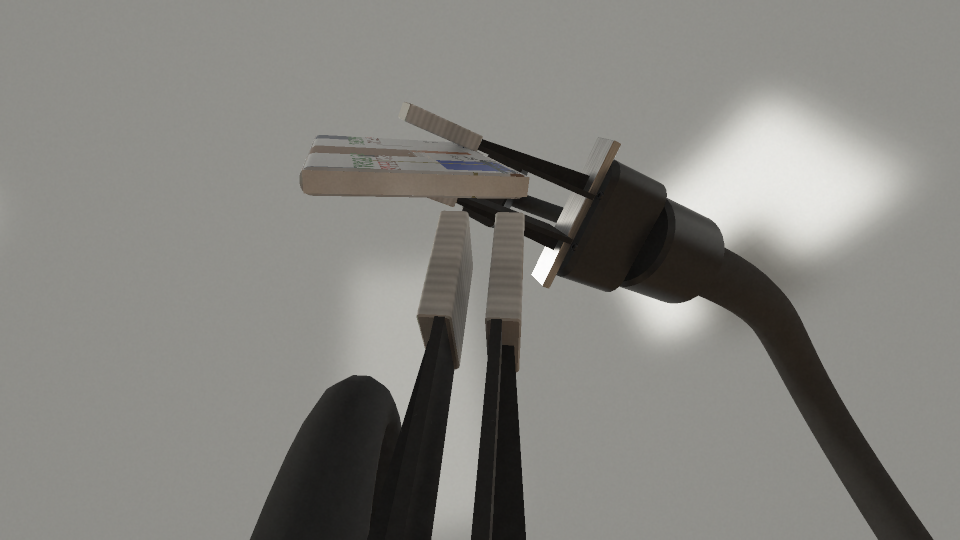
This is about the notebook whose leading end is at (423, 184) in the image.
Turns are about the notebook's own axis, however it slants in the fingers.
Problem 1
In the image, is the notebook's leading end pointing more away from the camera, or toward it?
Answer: toward

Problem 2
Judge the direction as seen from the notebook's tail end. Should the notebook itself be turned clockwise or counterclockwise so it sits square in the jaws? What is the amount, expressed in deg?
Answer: 19 degrees counterclockwise

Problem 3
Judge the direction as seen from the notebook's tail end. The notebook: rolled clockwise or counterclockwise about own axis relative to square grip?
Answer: clockwise
